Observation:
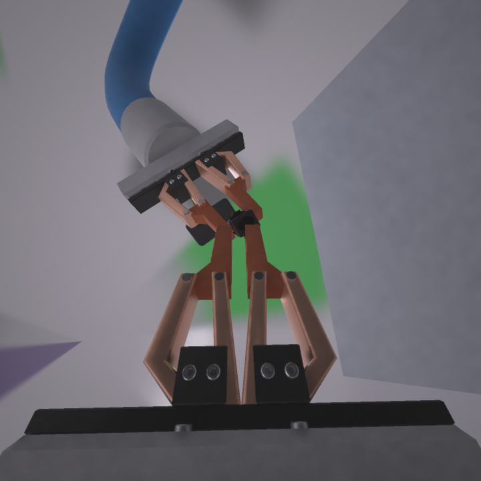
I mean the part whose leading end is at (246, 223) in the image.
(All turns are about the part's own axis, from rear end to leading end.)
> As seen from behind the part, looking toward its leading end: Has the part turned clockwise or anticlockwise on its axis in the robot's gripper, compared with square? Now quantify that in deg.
4 degrees anticlockwise
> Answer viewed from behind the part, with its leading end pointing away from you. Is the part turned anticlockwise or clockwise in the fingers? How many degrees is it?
4 degrees anticlockwise
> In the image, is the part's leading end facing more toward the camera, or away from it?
Toward
